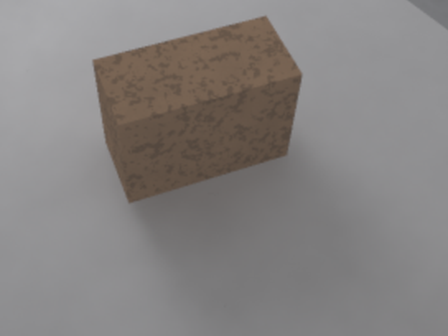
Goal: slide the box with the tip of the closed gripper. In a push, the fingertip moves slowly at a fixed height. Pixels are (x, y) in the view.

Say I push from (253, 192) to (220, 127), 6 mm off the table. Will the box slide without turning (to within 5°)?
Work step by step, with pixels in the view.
In the view, it goes mostly up.
The center of mass is at (196, 111). Projected to the push's height, it's at (196, 143).
The push's line passes right of the center of mass.
Pushing up, right of the center of mass, turns it counterclockwise.
Answer: No.
